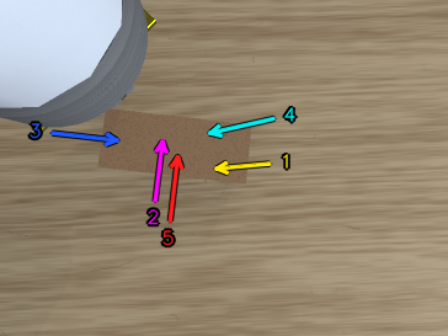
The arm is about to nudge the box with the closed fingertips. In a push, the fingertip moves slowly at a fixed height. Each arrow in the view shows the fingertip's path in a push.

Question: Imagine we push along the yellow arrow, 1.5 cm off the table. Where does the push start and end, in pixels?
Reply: From (269, 163) to (216, 168)

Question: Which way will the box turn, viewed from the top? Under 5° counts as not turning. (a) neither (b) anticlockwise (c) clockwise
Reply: c
